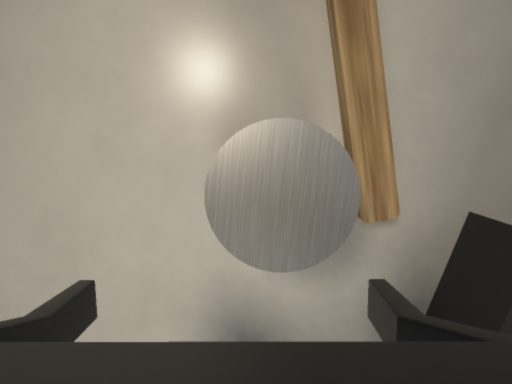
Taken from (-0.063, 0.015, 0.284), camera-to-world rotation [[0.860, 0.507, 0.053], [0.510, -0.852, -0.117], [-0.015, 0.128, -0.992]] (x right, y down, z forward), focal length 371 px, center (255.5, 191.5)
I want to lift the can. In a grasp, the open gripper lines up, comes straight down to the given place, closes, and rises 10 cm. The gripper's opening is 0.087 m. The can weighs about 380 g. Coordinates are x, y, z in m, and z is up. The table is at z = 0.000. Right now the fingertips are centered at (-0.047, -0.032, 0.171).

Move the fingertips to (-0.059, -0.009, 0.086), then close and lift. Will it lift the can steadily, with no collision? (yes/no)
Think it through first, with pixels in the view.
Open fingertips: (164, 187) and (326, 186)
Their height above the table: 0.086 m
Way in: a finger hits the can at (335, 204).
Answer: no
